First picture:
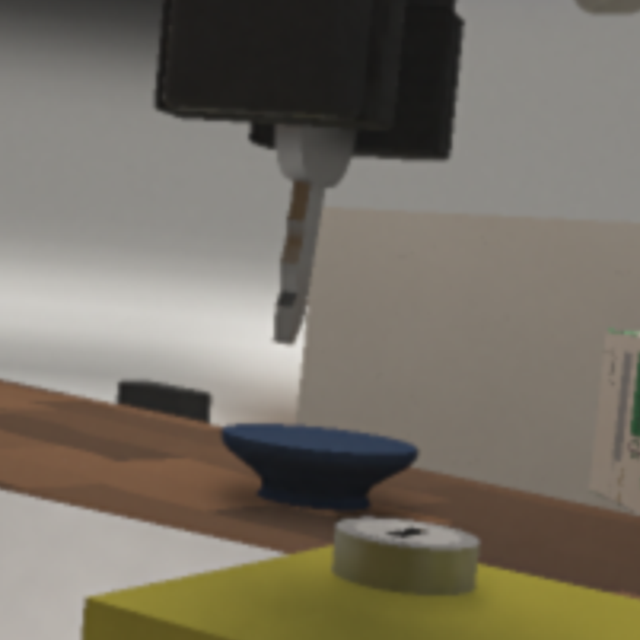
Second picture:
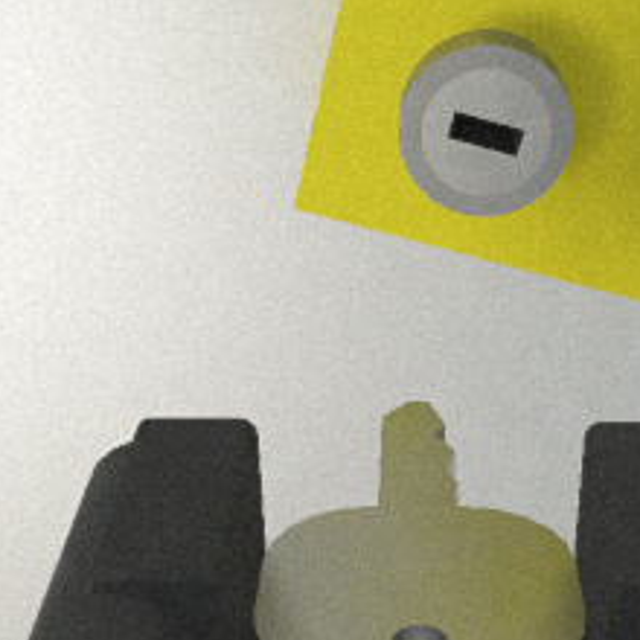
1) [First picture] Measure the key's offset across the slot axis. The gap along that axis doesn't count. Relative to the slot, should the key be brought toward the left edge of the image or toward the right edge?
It should be brought toward the right edge.

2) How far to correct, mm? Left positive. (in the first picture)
-17 mm

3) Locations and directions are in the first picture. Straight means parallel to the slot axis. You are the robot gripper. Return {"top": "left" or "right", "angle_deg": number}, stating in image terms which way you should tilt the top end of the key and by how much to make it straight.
{"top": "left", "angle_deg": 4}

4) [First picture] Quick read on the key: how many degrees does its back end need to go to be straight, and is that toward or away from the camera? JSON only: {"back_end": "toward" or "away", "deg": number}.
{"back_end": "away", "deg": 2}

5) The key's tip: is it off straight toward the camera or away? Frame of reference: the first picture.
Away, by 2°.

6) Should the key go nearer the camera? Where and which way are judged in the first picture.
Yes

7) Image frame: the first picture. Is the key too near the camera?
No

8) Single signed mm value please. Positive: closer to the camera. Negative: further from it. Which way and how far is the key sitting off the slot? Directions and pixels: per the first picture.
-11
